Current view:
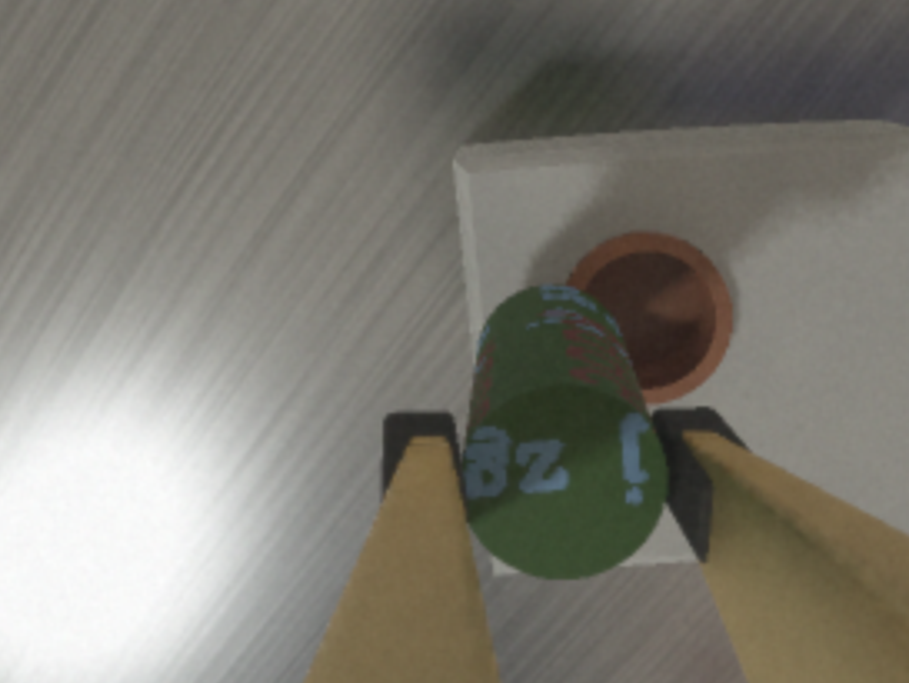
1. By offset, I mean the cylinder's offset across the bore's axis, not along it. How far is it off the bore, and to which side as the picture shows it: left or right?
12.7 mm to the left
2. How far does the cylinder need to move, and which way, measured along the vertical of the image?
3.0 mm toward the top
